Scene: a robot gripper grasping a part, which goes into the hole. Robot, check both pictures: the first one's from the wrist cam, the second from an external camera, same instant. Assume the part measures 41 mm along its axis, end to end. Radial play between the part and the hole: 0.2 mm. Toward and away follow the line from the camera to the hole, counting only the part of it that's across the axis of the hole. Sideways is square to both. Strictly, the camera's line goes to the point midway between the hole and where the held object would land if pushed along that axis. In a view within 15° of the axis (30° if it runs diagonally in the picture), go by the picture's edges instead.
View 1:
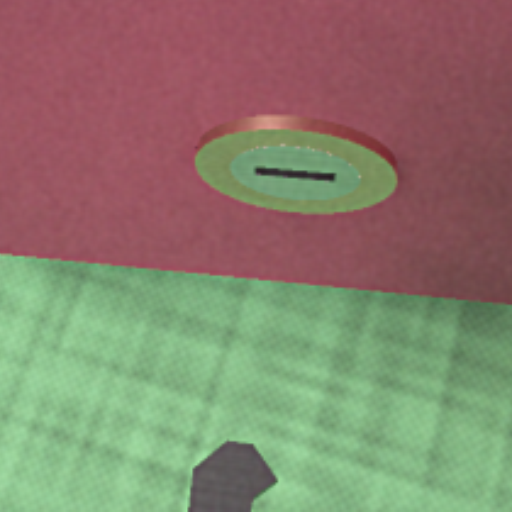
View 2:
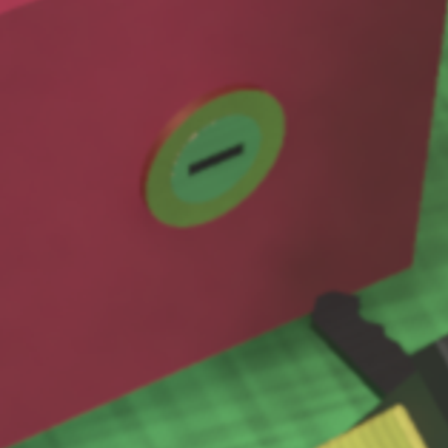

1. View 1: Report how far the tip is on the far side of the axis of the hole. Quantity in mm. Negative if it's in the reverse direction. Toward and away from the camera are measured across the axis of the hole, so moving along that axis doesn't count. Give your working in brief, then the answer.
View 1: tip at x=239, y=444, hole at x=295, y=173
View 2: tip at x=323, y=298, hole at x=216, y=159
Let g be the gap along the axis, d the offset away from view 1's camera, and s the offset to the right in view 1
s ≈ -3.1 mm
In view 1 it looks 27.1 mm out along the axis: 0.92 g + 0.4 d = 27.1
In view 2 it looks -2.8 mm across the axis (right is positive): -0.6 d + 0.8 s = -2.8
Solving: g = 29.2 mm, d = 0.5 mm
Answer: 0.5
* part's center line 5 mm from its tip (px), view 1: x=234, y=497
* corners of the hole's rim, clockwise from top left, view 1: x=254, y=166, x=335, y=173, x=335, y=181, x=255, y=174
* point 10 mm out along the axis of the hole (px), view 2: x=258, y=202
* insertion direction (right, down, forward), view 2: [-0.58, -0.62, 0.53]
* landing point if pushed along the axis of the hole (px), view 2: x=197, y=168
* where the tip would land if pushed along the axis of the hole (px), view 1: x=267, y=172
